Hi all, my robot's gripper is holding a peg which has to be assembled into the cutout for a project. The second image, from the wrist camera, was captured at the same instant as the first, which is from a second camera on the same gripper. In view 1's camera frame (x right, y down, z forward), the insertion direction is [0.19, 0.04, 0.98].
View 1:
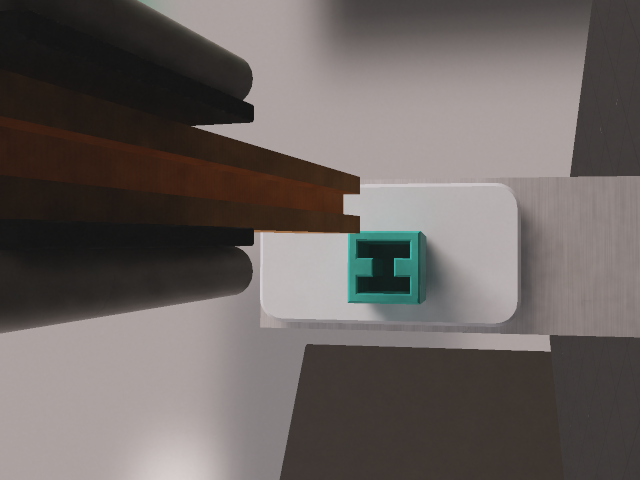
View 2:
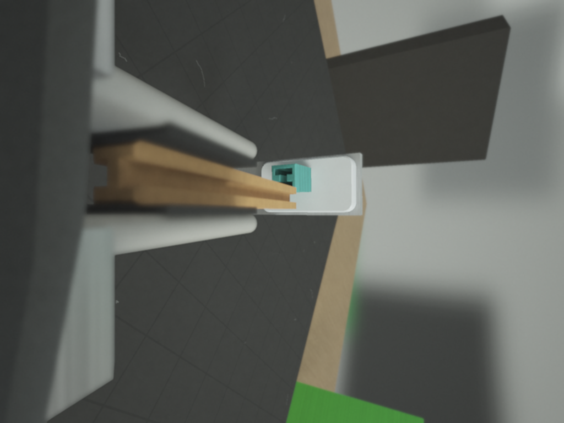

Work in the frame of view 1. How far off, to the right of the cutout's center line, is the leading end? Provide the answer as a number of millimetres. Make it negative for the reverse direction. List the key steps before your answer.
Leading end at [334, 205], cutout at [383, 267]
Gap along the axis ≈ 11.3 mm
Pushed straight in, it lands at [344, 211]
Its miss has a component of 38.4 px left
Scale that way ≈ 5.58 px/mm
Offset = 38.4 / 5.58 = 6.9 mm
=> -6.9
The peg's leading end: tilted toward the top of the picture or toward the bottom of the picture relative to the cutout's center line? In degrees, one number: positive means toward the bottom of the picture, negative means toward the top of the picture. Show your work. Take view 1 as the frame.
Leading end at [334, 205]
50 mm back along its center line: [183, 183]
If it were straight, that would be at [246, 161]
The difference has a component of 20.2 px toward the bottom of the picture
At about 10.05 px/mm, that's 20.2 / 10.05 = 2.0 mm
Its back end leans asin(2.0 / 50) = 2° that way, so its leading end points toward the top of the picture
=> -2
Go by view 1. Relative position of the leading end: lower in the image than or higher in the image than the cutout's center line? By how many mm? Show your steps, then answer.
Leading end at [334, 205], cutout at [383, 267]
Gap along the axis ≈ 11.3 mm
Pushed straight in, it lands at [344, 211]
Its miss has a component of 56.4 px toward the top of the picture
Scale that way ≈ 5.61 px/mm
Offset = 56.4 / 5.61 = 10.1 mm
=> 10.1 mm higher
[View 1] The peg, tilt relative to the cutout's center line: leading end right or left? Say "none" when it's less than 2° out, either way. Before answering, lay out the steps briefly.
Leading end at [334, 205]
50 mm back along its center line: [183, 183]
If it were straight, that would be at [246, 161]
The difference has a component of 64.9 px left
At about 9.65 px/mm, that's 64.9 / 9.65 = 6.7 mm
Its back end leans asin(6.7 / 50) = 8° that way, so its leading end points right
=> Right
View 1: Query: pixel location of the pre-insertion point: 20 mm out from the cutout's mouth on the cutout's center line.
[369, 266]
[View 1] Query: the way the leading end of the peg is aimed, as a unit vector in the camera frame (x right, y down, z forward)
[0.32, 0.00, 0.95]
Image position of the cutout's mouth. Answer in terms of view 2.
[283, 178]
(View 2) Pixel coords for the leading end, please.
[286, 198]
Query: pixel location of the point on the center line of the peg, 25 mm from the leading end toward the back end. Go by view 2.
[264, 195]
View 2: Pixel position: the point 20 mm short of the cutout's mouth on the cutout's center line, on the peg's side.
[262, 174]
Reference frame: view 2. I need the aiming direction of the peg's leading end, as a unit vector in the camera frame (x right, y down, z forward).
[0.32, 0.00, 0.95]
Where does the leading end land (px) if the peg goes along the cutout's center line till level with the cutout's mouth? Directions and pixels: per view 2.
[296, 198]
